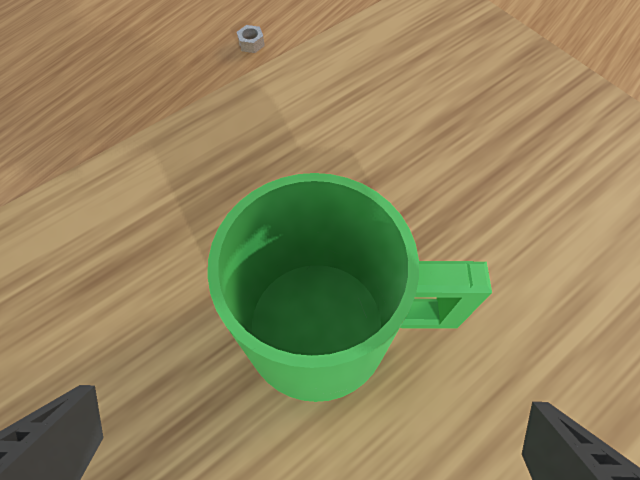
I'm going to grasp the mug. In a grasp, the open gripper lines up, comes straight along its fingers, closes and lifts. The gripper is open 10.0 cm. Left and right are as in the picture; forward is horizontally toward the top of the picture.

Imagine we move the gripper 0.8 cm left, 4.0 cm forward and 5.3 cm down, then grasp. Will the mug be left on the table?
No.

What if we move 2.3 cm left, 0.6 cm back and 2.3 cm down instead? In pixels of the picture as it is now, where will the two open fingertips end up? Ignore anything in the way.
[49, 445] and [412, 459]
